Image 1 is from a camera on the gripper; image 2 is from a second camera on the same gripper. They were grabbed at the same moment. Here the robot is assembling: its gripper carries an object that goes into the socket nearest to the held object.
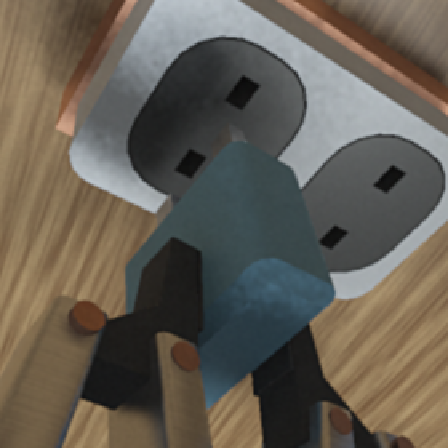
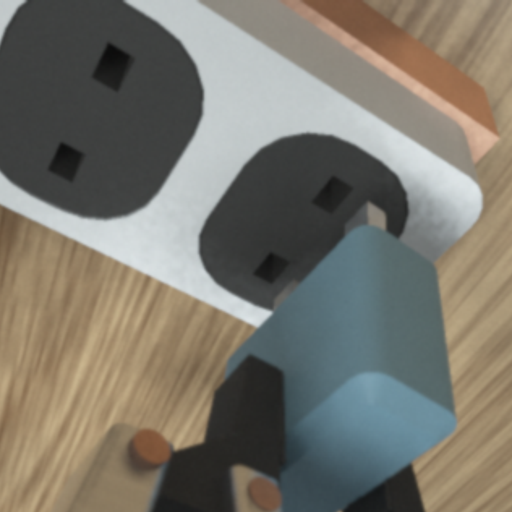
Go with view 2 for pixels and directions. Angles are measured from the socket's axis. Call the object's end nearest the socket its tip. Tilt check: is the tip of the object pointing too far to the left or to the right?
right
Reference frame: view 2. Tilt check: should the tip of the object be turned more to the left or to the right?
left
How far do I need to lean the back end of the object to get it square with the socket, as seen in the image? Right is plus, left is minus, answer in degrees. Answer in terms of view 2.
2°
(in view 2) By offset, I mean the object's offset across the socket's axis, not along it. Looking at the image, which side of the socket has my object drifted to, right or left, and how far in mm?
Right, 5.2 mm
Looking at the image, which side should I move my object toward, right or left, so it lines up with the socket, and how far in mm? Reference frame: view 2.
Left, 5.2 mm
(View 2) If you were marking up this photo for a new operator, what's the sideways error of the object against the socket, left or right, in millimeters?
Right, 5.2 mm
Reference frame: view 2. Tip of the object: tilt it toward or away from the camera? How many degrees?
Toward, 3°
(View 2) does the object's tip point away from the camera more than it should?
yes
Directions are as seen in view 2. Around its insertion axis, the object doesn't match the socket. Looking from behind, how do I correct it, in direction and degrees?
Counter-clockwise by 2°
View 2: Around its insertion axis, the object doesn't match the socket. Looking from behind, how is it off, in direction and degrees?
Clockwise by 2°
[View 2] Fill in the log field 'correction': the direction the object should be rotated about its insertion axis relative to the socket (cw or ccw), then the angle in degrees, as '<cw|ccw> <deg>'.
ccw 2
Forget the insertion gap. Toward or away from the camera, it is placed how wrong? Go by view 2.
Too much toward the camera
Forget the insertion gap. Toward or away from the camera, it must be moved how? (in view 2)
Away from the camera
